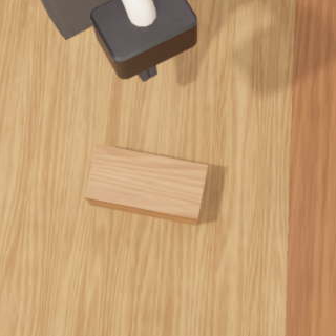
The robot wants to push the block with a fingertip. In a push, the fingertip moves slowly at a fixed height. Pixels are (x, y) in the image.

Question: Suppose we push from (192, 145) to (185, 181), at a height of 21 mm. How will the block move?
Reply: It slides, and turns clockwise by about 15° (seen from above).
